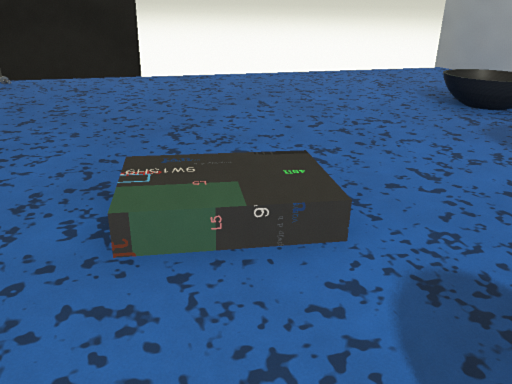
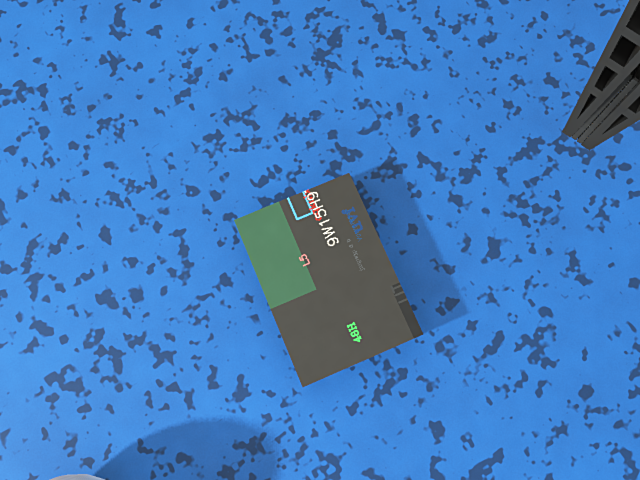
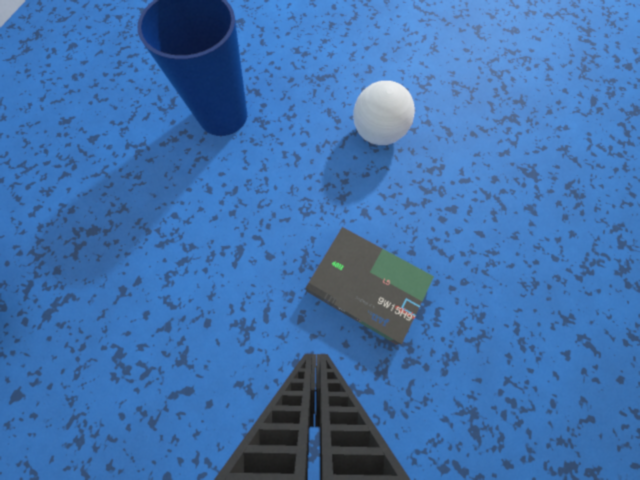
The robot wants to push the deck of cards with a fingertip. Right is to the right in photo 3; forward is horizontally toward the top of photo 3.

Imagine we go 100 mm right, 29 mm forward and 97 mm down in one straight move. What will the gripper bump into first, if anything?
Nothing
